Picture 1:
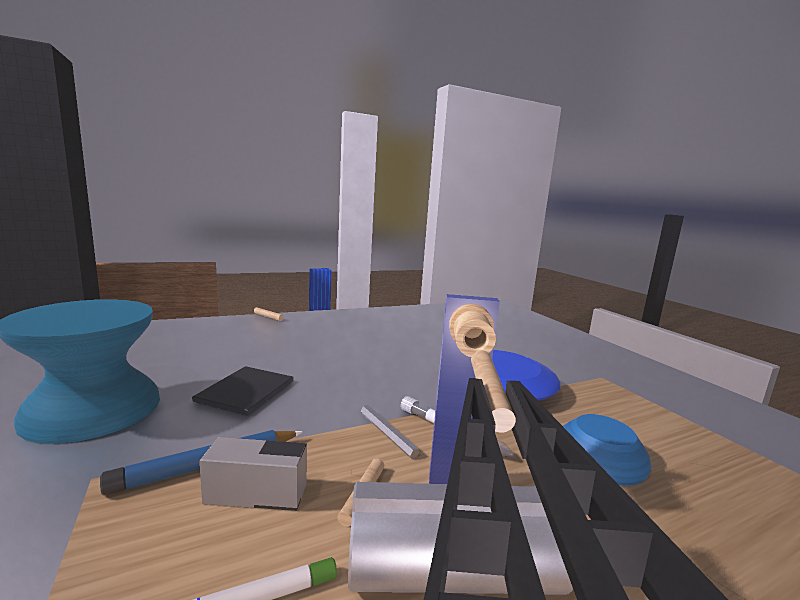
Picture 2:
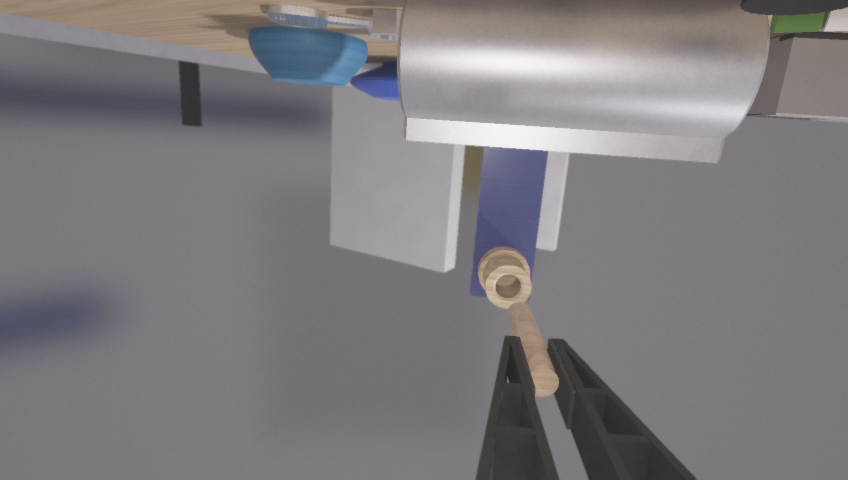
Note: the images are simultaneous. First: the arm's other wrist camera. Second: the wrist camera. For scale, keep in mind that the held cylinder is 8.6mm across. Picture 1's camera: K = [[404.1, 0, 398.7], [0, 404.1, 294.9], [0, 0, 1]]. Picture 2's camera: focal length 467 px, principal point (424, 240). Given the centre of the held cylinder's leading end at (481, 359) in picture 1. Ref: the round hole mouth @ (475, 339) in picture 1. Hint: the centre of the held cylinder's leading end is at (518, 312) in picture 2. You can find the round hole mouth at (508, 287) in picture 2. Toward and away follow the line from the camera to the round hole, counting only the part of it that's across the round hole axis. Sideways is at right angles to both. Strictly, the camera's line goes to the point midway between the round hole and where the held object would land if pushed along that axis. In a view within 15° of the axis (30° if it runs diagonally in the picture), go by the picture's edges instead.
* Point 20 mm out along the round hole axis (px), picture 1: (481, 354)
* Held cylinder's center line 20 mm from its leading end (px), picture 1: (488, 380)
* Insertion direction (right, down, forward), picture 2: [0.06, -0.24, 0.97]
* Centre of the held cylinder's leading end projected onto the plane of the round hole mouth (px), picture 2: (510, 288)
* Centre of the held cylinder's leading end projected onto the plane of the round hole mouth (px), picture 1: (473, 338)
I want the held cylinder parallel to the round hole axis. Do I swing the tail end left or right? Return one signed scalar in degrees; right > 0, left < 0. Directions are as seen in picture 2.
0.0
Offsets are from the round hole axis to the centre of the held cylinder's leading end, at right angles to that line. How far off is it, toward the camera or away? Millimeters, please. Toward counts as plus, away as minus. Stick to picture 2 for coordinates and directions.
-1 mm
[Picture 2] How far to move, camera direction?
1 mm toward the camera.
